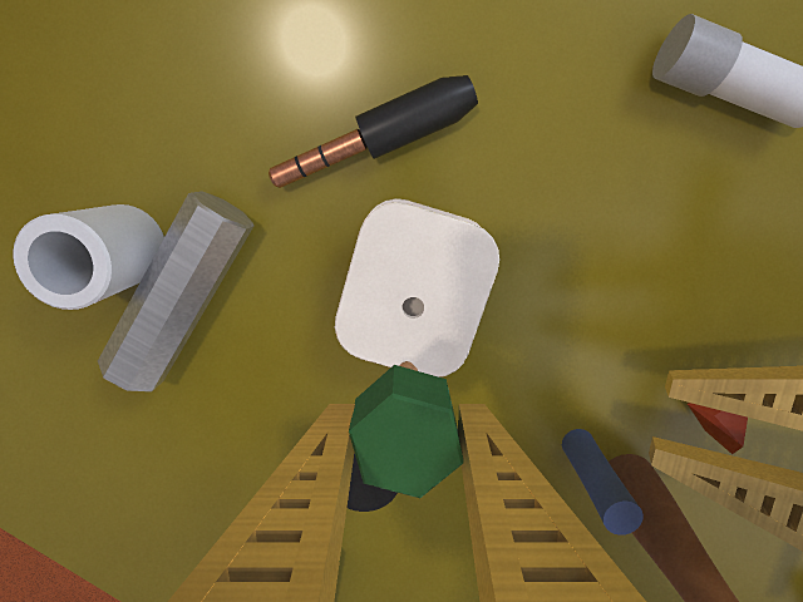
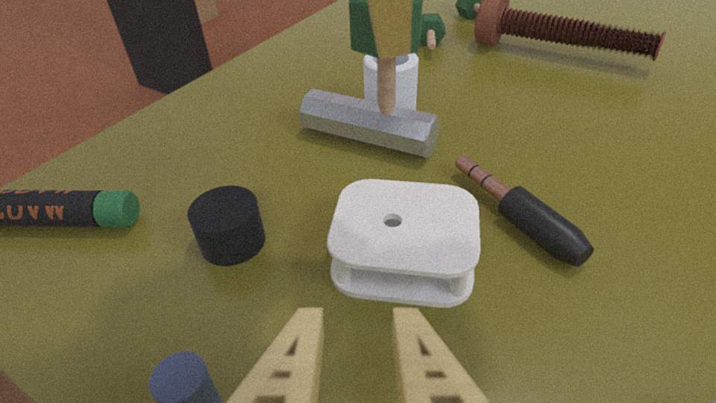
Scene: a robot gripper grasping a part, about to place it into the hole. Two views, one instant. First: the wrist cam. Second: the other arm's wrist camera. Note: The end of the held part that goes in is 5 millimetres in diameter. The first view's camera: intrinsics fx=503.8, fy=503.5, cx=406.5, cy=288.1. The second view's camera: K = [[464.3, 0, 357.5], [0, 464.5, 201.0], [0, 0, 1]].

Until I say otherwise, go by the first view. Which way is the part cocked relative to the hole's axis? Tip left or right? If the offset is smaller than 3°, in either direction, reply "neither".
neither
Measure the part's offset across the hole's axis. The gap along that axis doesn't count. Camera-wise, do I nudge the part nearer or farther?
nearer
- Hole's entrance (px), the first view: (413, 307)
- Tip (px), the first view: (406, 368)
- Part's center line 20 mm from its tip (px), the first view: (406, 413)
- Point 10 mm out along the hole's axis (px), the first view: (413, 318)
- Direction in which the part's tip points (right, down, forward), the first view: [0.00, -0.24, 0.97]
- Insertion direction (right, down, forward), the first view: [0.00, -0.24, 0.97]
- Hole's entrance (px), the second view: (392, 220)
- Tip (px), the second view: (386, 112)
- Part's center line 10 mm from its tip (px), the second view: (386, 78)
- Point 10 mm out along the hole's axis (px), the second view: (393, 197)
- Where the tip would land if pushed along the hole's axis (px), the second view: (385, 217)
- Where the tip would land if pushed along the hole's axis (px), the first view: (406, 314)
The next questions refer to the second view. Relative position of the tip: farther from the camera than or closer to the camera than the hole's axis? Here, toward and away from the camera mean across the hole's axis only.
Farther
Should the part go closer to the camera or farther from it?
Closer
